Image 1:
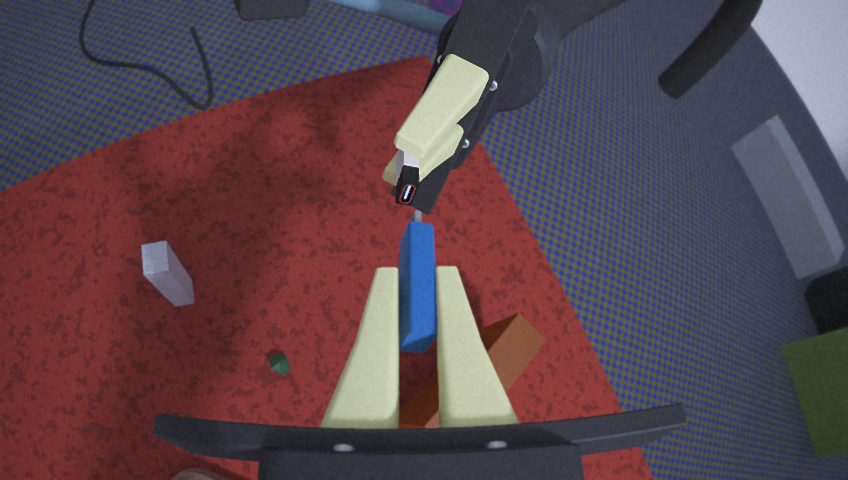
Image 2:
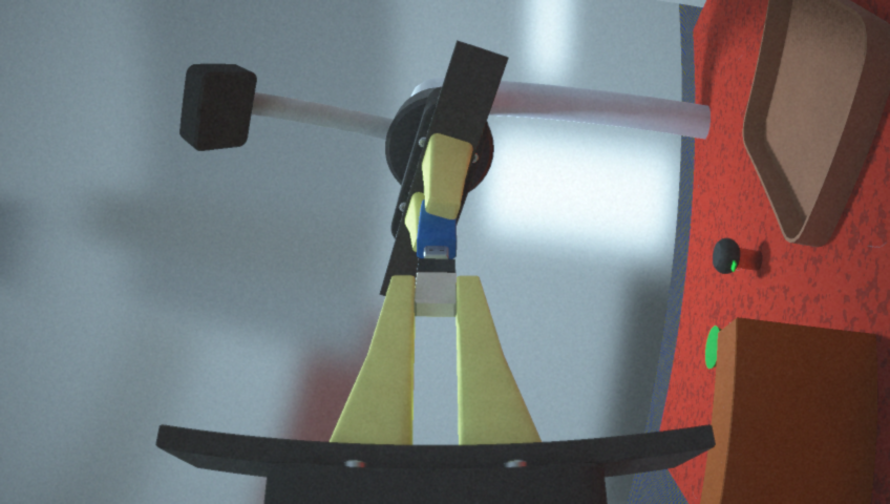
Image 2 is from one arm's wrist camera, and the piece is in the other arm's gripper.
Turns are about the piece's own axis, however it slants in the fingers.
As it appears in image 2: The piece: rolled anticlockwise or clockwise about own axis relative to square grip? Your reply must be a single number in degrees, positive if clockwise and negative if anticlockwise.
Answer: -16
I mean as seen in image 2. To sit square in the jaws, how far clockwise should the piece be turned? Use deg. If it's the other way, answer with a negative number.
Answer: 16
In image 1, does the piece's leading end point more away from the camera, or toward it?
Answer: away
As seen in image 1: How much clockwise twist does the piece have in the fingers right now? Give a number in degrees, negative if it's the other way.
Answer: 16
